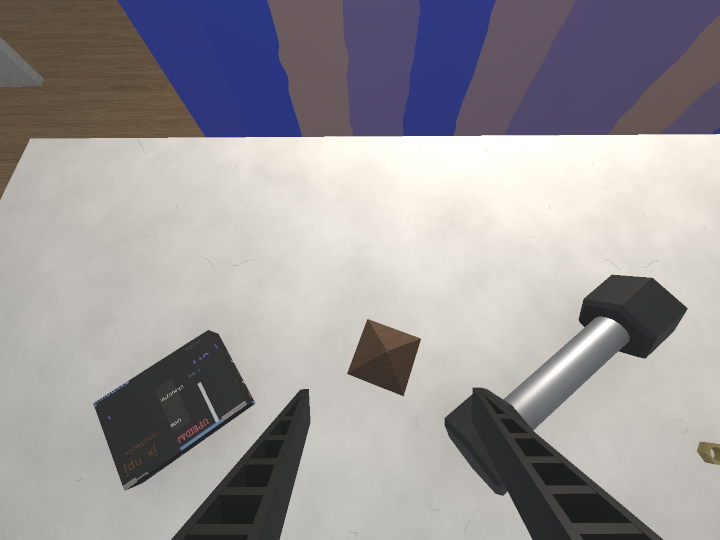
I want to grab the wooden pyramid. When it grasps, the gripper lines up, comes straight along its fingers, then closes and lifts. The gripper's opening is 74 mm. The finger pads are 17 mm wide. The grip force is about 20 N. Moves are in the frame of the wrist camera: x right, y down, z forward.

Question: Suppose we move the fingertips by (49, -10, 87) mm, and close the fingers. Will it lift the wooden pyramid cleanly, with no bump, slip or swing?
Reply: No.

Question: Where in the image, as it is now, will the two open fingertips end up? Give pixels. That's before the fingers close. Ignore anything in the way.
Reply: (395, 341) and (496, 340)
